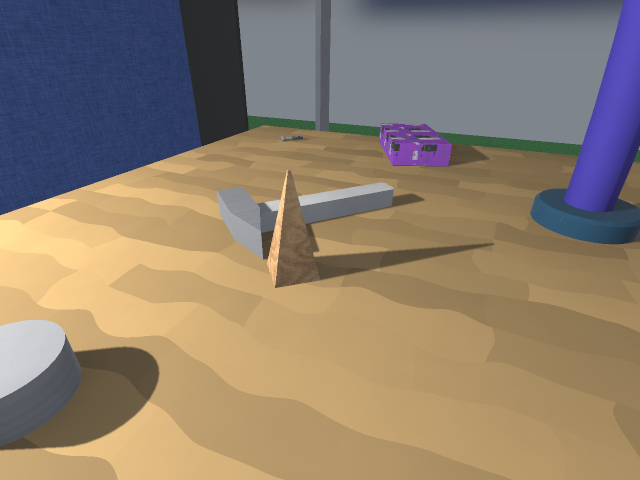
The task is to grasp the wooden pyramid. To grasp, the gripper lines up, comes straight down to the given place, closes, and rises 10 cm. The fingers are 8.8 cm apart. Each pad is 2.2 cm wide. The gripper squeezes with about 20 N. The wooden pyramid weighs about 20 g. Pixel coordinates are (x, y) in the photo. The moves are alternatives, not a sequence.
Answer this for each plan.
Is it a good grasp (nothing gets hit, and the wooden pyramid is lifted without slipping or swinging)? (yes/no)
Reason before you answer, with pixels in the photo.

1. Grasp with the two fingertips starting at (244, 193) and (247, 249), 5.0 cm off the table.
Way in: clear.
Between the pads: nothing. They close 1.2 cm to the side of it.
Answer: no

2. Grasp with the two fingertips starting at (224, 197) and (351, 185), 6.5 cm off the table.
Way in: clear.
The fingers overlap it by 1.5 cm from their tips.
Width at the pads: 0.7 cm
Once gripped, the pads press on it about 10° from head-on.
Weight: about 20 g
Center of mass: (291, 247), 0.0 cm horizontally from the middle of where it's gripped
The pads can hold that.
Answer: yes

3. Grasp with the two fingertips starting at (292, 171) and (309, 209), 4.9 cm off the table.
Way in: a finger hits the wooden pyramid at (294, 184).
Answer: no

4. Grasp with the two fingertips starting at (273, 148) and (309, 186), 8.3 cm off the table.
Way in: clear.
Between the pads: nothing. They close 0.3 cm short of it.
Answer: no

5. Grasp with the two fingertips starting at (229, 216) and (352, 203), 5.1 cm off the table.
Way in: clear.
The fingers overlap it by 3.0 cm from their tips.
Width at the pads: 1.3 cm
Once gripped, the pads press on it about 10° from head-on.
Weight: about 20 g
Center of mass: (291, 247), 0.0 cm horizontally from the middle of where it's gripped
The pads can hold that.
Answer: yes
